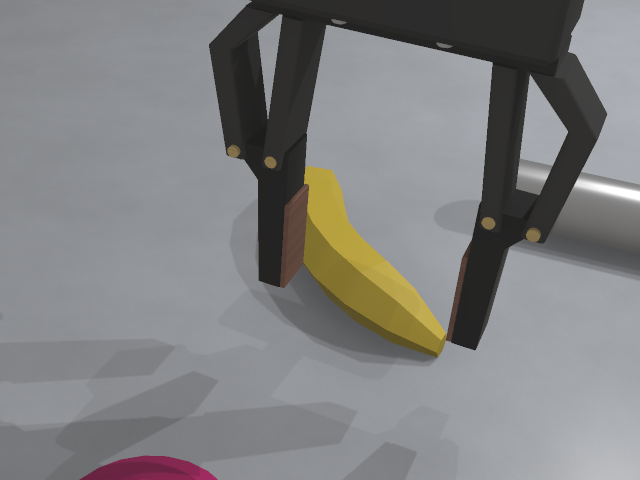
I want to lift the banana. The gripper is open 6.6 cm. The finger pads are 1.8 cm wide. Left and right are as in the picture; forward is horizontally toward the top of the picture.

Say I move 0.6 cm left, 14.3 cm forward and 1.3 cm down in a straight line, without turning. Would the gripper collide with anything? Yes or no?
No
